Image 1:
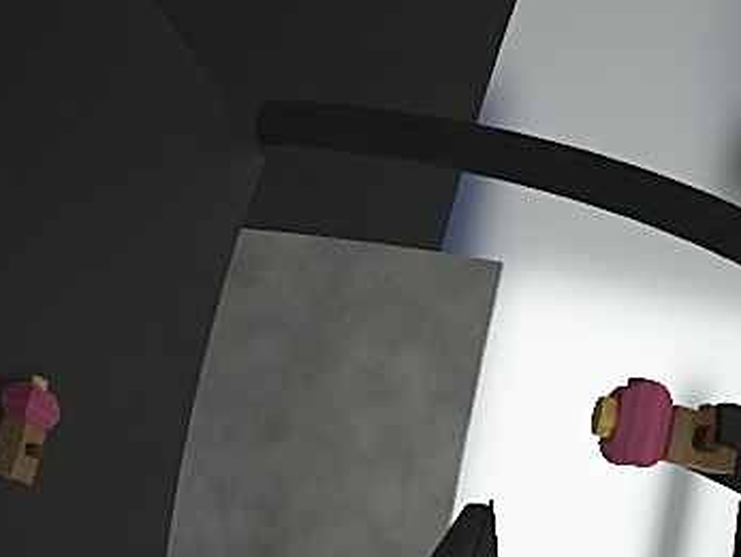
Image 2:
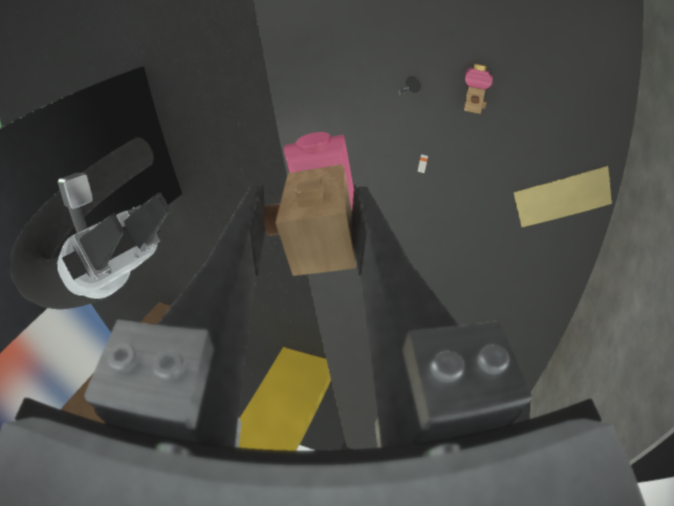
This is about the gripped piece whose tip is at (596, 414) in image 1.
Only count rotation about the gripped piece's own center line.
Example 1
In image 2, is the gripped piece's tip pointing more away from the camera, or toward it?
Away

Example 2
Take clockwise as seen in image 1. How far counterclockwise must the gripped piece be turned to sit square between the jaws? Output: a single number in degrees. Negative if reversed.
12

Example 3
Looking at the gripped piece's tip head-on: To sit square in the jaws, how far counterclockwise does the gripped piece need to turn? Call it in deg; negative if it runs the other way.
12

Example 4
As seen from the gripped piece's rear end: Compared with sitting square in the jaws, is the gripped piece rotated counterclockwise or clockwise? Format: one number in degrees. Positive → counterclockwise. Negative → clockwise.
12
